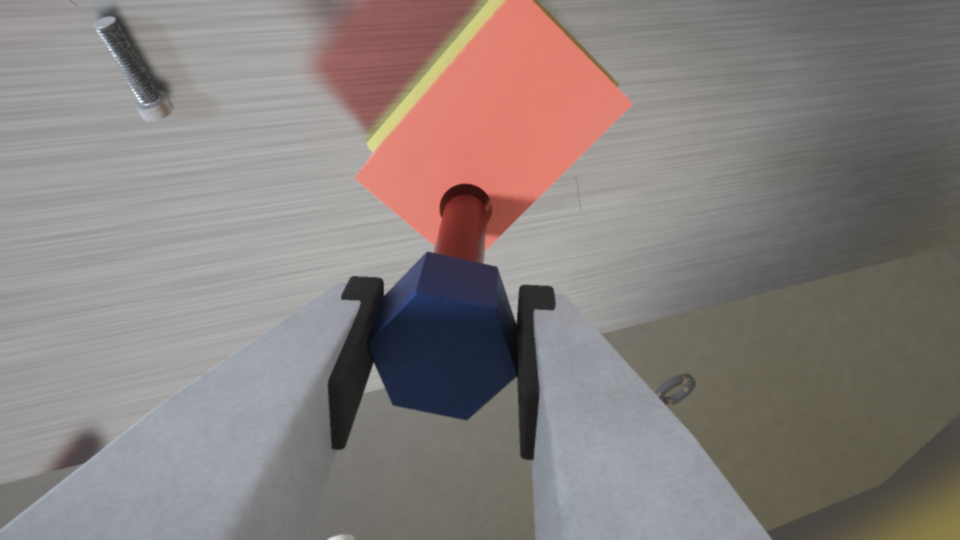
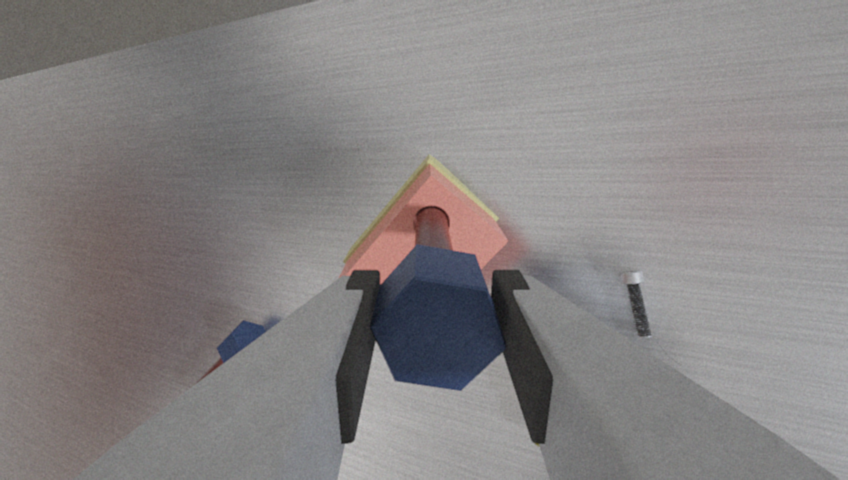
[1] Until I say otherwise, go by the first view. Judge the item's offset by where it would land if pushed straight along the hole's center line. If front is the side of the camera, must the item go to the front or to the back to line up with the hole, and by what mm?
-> To the front, 1.0 mm.
